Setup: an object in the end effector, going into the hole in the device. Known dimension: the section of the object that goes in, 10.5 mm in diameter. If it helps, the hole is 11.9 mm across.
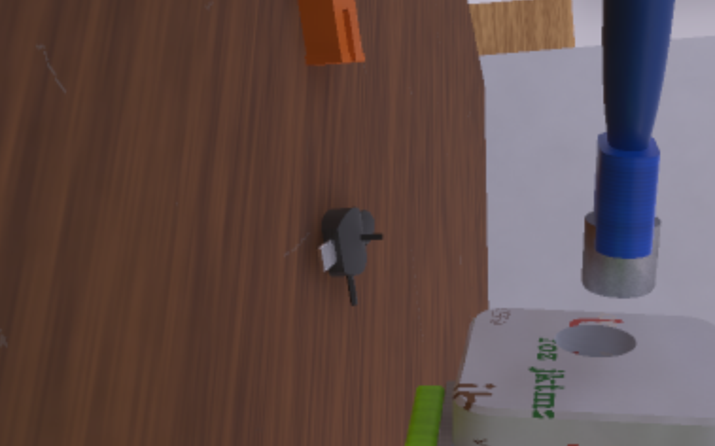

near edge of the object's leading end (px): (617, 298)
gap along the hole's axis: 8.4 mm
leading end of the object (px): (618, 285)
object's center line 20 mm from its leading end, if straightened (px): (629, 141)
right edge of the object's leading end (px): (653, 287)
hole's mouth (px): (595, 340)
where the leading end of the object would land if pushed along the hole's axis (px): (613, 340)
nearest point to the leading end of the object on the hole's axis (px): (599, 285)
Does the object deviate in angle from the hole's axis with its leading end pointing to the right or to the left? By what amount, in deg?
0 degrees
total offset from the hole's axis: 2.7 mm
